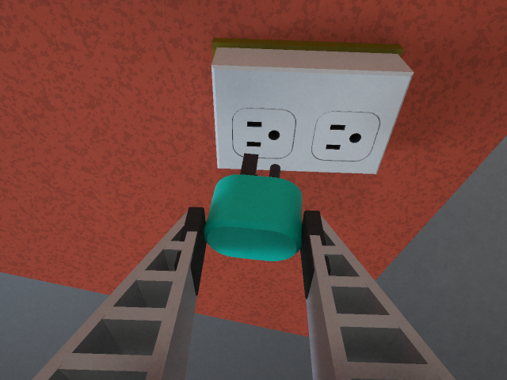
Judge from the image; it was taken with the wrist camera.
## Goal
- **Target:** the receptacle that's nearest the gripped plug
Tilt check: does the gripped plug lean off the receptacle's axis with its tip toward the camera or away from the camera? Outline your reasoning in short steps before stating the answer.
If it were straight, the gripped plug would be seen about 38° from end-on
It's seen about 44° from end-on
Its back end leans 44 - 38 = 6° away from the camera, so its tip points toward the camera
So: toward
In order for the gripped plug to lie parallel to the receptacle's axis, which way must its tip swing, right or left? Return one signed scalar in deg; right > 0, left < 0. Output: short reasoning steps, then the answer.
Tip at (262, 165)
30 mm back along its center line: (255, 218)
If it were straight, that would be at (262, 213)
The difference has a component of 7.2 px left
At about 2.56 px/mm, that's 7.2 / 2.56 = 2.8 mm
Its back end leans asin(2.8 / 30) = 5° that way, so its tip points right
So: -5
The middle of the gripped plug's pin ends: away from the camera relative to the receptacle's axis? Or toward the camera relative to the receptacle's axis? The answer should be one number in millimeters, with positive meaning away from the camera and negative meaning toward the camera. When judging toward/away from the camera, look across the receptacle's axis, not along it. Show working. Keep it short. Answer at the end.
Tip at (262, 165), receptacle at (263, 134)
Gap along the axis ≈ 35.6 mm
Pushed straight in, it lands at (262, 125)
Its miss has a component of 9.3 px toward the camera
Scale that way ≈ 1.6 px/mm
Offset = 9.3 / 1.6 = 5.8 mm
So: -5.8
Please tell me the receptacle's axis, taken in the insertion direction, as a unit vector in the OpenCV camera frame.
[0.02, -0.67, 0.75]
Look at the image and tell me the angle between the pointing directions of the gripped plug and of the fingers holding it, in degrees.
8
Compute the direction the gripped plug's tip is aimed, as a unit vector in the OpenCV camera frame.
[0.11, -0.74, 0.66]
